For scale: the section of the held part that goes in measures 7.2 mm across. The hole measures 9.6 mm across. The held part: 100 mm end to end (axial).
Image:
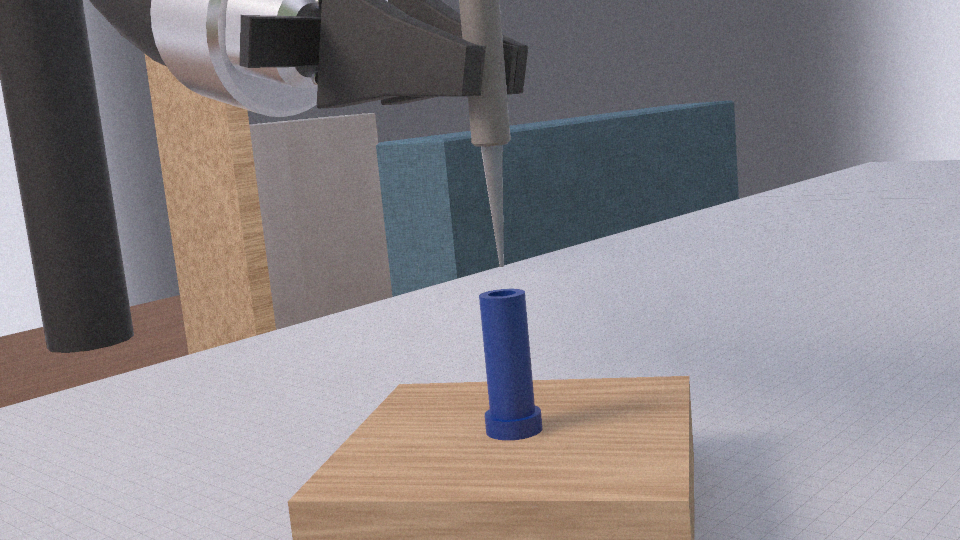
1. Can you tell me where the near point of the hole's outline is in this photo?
[502, 296]
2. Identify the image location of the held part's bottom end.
[501, 266]
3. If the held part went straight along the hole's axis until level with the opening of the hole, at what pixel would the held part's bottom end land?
[504, 293]
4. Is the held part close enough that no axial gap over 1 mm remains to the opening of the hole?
No
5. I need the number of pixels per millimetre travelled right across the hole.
2.9
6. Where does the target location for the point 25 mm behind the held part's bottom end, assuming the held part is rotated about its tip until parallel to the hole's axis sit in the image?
[495, 193]
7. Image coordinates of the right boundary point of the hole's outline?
[515, 292]
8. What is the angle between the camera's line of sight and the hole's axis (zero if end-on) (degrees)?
79
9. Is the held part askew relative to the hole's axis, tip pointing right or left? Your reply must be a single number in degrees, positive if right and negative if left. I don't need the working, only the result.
0
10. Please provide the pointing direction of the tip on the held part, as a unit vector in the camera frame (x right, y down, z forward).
[0.09, 0.97, 0.22]
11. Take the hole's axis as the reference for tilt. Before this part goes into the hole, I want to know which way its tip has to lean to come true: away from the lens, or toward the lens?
Toward the lens
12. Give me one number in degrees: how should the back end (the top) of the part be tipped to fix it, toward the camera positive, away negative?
-3°
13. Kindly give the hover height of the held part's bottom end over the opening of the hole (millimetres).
9.5
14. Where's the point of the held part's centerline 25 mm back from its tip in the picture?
[495, 193]
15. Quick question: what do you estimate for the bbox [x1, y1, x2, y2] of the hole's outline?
[487, 290, 515, 296]
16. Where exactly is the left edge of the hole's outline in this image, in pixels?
[487, 294]
